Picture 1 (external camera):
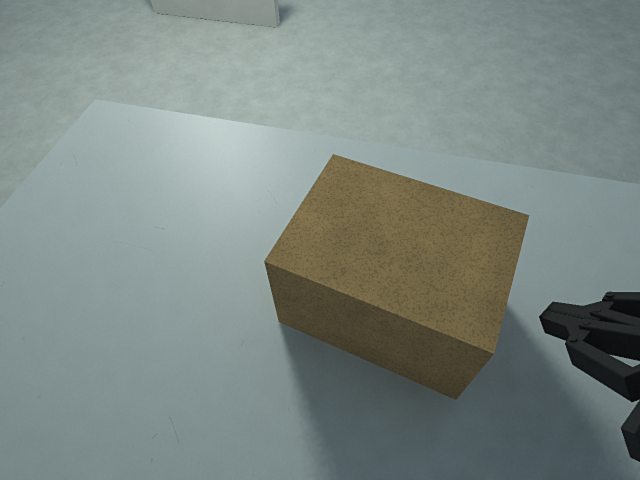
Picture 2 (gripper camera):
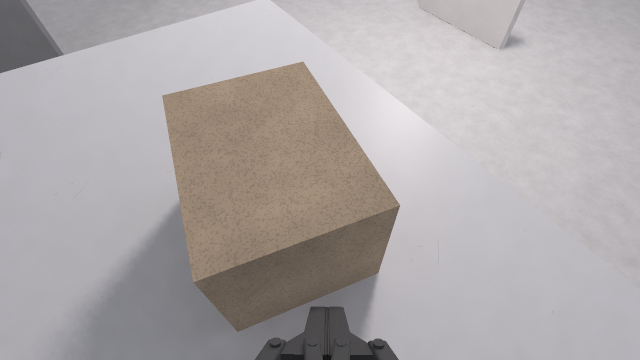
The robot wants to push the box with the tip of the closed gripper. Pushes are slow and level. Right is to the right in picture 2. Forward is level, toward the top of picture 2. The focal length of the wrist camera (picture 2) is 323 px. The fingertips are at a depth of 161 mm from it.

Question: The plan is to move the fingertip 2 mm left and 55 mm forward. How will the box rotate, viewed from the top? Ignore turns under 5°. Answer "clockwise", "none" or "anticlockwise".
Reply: anticlockwise

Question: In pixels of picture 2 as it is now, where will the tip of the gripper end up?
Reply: (322, 223)

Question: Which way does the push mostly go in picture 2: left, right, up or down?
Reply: up

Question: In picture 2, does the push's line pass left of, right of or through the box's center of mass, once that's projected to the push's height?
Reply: Right of it
